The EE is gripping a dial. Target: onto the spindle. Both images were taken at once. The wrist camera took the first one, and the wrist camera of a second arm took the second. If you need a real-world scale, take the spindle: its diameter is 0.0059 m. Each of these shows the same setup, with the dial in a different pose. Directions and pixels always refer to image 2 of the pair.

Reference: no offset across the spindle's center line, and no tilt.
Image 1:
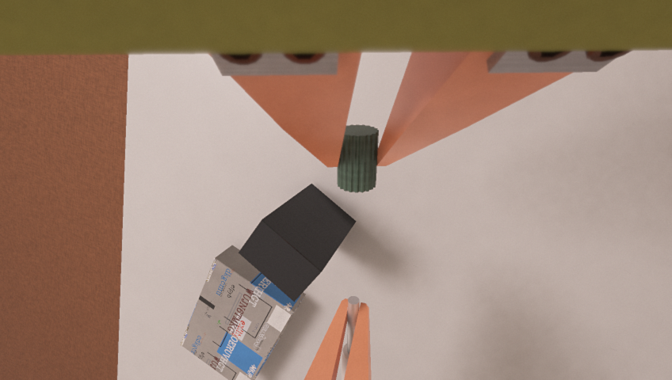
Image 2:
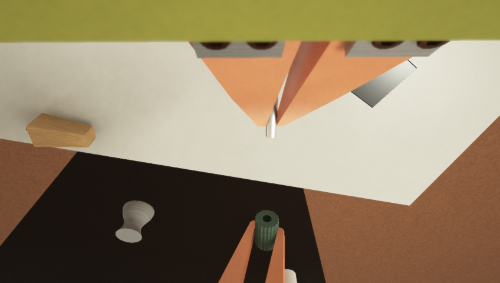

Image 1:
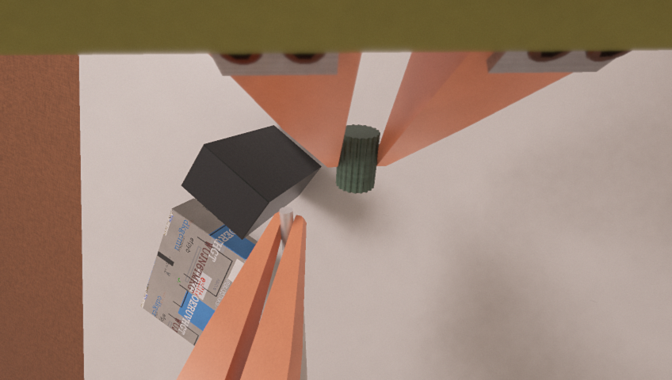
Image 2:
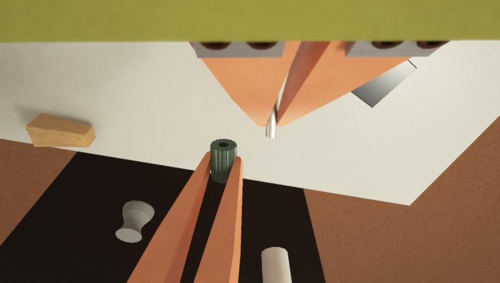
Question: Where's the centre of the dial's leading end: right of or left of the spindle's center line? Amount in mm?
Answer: 27.5 mm left

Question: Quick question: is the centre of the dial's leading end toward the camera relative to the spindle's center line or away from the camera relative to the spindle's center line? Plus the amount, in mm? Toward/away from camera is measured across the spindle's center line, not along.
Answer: 10.9 mm away

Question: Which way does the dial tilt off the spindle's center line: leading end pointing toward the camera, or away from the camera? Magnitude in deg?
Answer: 1.8° away
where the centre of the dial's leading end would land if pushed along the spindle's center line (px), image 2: (222, 127)

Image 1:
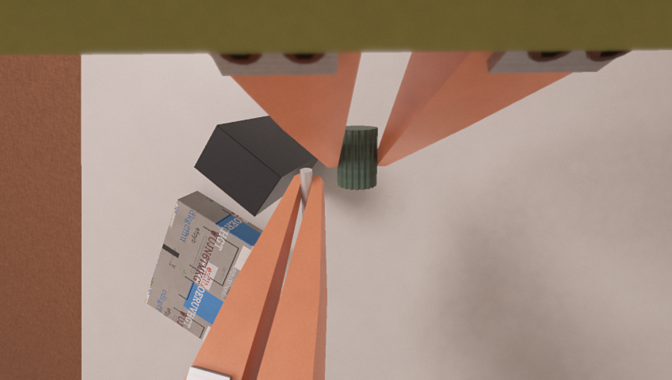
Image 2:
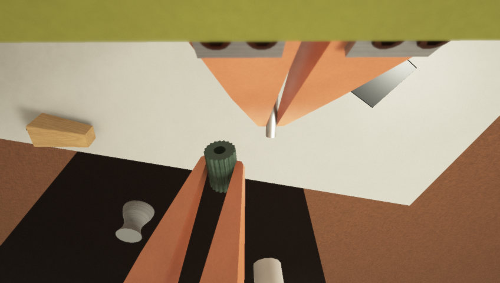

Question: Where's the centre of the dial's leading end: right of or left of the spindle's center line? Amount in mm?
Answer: 27.2 mm left

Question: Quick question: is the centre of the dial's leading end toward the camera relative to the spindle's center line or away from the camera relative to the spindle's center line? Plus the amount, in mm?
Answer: 12.6 mm toward

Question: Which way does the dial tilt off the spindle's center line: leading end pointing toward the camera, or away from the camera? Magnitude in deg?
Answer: 7.5° toward
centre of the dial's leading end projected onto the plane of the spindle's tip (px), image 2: (219, 147)

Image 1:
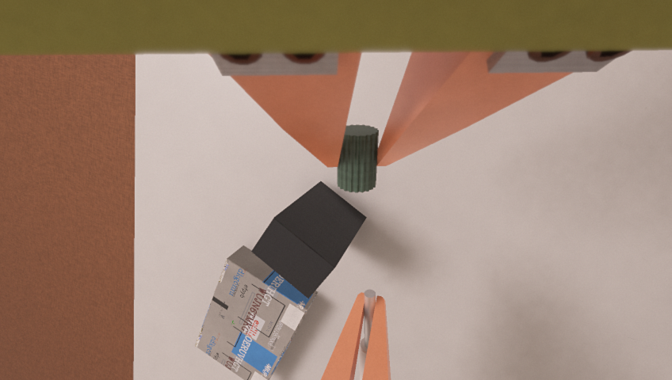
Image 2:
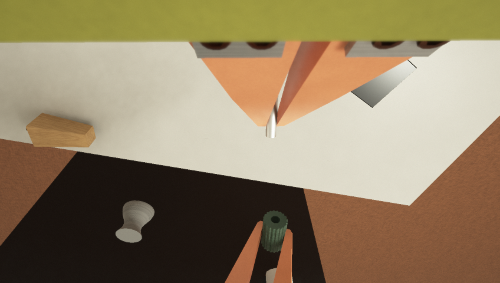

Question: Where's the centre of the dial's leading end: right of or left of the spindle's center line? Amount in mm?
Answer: 5.6 mm right

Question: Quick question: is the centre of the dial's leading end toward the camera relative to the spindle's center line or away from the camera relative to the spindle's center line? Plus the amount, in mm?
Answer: 2.7 mm toward

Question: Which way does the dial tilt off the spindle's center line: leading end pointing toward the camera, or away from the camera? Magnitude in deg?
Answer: 0.4° toward
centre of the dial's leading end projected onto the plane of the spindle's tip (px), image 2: (281, 138)

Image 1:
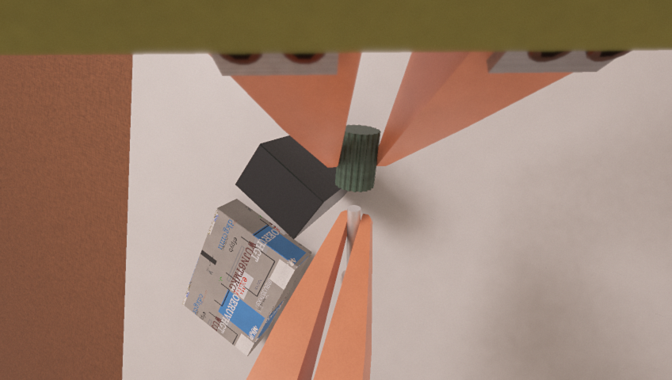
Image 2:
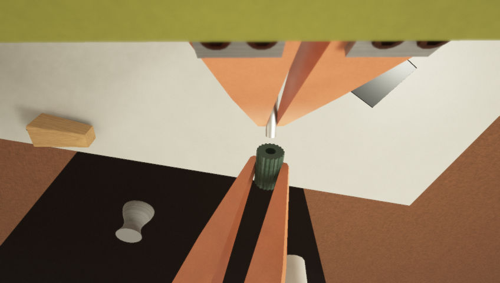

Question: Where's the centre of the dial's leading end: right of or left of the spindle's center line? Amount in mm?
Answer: 0.3 mm right

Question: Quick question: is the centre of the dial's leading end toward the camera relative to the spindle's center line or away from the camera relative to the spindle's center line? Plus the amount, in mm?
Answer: 1.1 mm away

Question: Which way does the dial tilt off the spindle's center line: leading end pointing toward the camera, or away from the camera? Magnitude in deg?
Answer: 3.3° toward
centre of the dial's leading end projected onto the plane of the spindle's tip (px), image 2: (271, 134)
